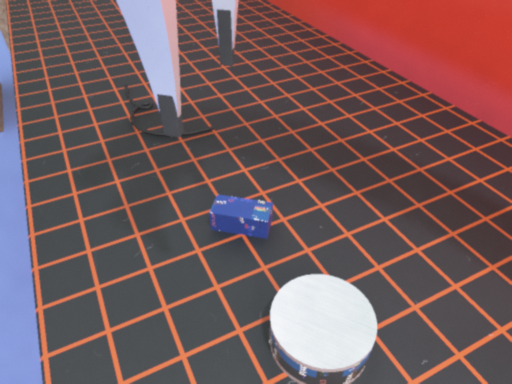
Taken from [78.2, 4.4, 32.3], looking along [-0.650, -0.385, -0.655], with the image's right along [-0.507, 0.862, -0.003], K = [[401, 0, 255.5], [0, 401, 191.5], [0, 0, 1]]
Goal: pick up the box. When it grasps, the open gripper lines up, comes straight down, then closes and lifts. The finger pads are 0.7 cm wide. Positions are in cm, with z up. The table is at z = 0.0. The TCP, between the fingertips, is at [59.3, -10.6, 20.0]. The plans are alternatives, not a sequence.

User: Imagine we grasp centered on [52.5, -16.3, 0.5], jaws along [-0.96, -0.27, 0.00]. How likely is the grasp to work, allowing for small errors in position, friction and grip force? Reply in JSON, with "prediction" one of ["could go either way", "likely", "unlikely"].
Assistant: {"prediction": "likely"}

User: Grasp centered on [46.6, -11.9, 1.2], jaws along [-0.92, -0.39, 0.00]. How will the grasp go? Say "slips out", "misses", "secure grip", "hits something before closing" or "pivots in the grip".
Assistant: hits something before closing

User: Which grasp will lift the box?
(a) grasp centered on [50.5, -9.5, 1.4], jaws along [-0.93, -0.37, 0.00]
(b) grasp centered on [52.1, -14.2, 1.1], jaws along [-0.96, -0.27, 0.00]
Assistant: (b)
